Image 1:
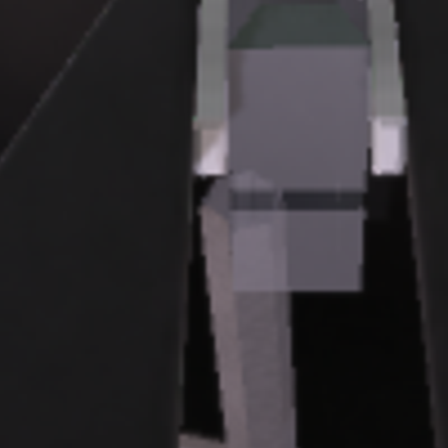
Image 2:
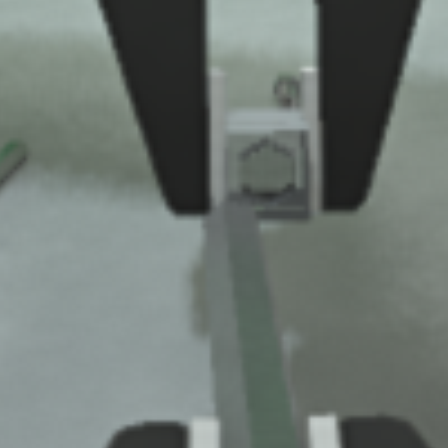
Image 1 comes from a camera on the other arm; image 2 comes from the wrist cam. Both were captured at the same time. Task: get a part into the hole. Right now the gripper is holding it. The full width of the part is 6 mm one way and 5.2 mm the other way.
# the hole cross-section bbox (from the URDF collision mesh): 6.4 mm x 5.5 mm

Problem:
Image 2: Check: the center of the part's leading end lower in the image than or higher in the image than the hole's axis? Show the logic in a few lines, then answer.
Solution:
Tip at [231, 225], hole at [268, 176]
Gap along the axis ≈ 0.4 mm
Pushed straight in, it lands at [231, 225]
Its miss has a component of 48.3 px down in the image
Scale that way ≈ 9.88 px/mm
Offset = 48.3 / 9.88 = 4.9 mm
Answer: lower

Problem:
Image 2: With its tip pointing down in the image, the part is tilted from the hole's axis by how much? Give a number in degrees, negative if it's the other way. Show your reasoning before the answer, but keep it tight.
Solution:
Tip at [231, 225]
50 mm back along its center line: [256, 411]
If it were straight, that would be at [230, 347]
The difference has a component of 64.4 px down in the image
At about 13.84 px/mm, that's 64.4 / 13.84 = 4.7 mm
Its rear end leans asin(4.7 / 50) = 5° that way, so its tip points up in the image
Answer: -5

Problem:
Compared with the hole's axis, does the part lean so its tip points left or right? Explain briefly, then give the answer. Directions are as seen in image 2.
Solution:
Tip at [231, 225]
50 mm back along its center line: [256, 411]
If it were straight, that would be at [230, 347]
The difference has a component of 26.7 px right
At about 14.68 px/mm, that's 26.7 / 14.68 = 1.8 mm
Its rear end leans asin(1.8 / 50) = 2° that way, so its tip points left
Answer: left

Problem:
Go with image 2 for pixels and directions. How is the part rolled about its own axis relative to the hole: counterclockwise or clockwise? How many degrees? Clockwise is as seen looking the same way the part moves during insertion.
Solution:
counterclockwise, 17 deg

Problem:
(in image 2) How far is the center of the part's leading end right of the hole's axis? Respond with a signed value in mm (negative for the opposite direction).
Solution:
-3.6

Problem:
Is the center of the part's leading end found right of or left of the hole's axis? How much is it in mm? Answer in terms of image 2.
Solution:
left, 3.6 mm
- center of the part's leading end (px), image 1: [241, 197]
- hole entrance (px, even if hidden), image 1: [295, 242]
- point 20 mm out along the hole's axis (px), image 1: [293, 408]
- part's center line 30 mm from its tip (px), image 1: [258, 407]
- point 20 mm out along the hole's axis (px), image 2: [273, 208]
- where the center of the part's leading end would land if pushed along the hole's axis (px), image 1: [241, 193]

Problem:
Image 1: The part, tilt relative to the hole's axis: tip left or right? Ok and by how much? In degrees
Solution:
left, 2 deg

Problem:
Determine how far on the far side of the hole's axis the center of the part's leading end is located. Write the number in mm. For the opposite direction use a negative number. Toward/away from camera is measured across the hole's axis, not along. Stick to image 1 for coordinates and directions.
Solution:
4.8

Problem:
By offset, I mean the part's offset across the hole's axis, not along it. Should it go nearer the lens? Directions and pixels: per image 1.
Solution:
Yes
